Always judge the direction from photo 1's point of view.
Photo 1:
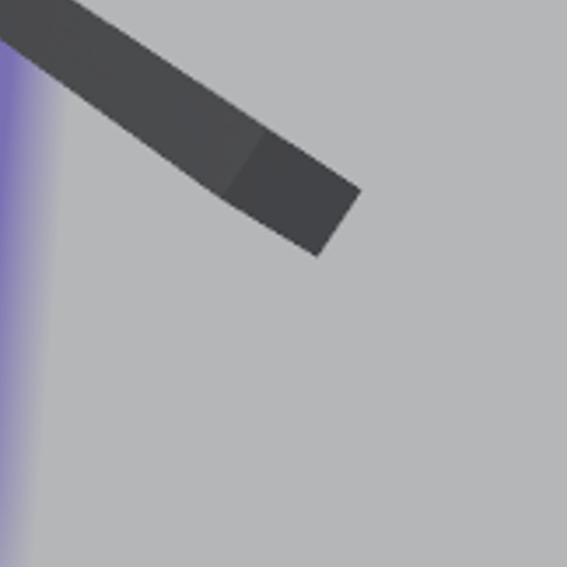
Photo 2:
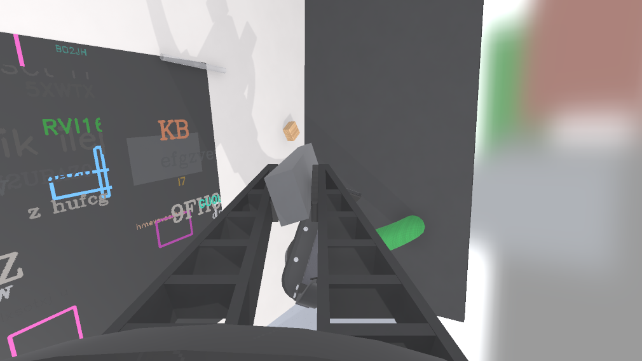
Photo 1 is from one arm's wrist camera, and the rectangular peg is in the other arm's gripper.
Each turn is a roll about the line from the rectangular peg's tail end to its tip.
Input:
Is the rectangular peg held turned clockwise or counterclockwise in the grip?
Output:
clockwise
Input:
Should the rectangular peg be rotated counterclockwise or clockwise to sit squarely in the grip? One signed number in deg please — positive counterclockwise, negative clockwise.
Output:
18
